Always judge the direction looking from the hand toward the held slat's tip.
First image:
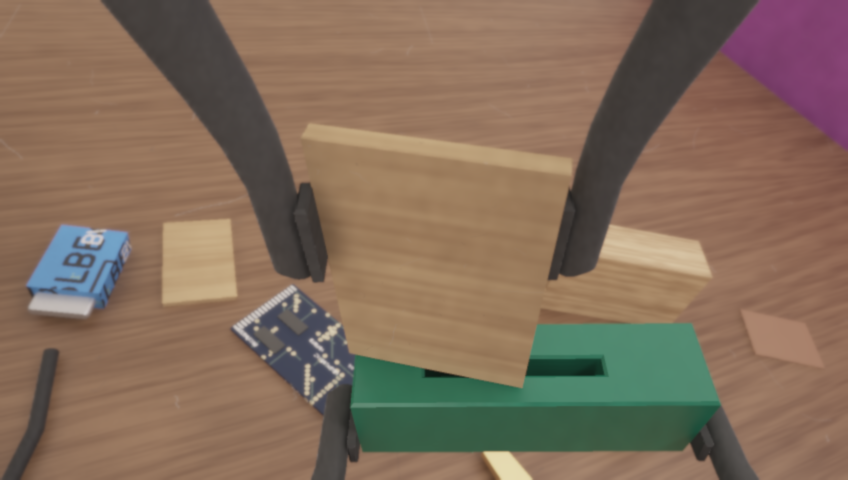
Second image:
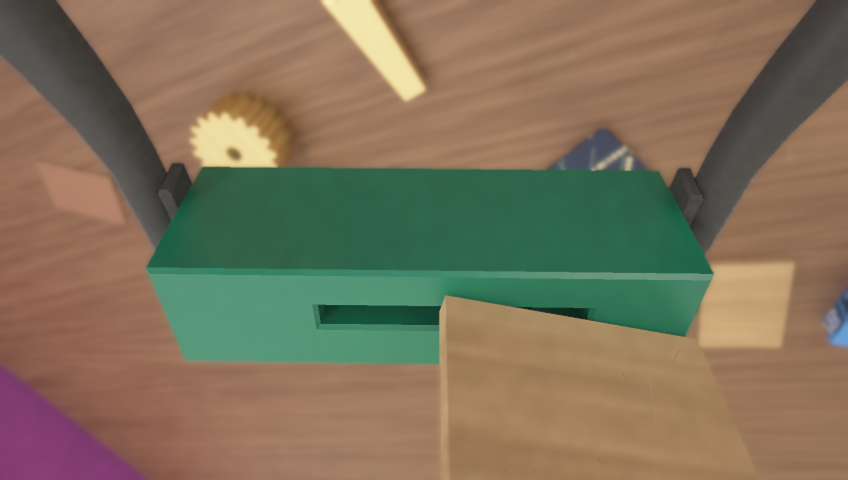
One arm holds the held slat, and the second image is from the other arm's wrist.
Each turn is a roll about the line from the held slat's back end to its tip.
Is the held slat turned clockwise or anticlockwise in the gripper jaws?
Clockwise
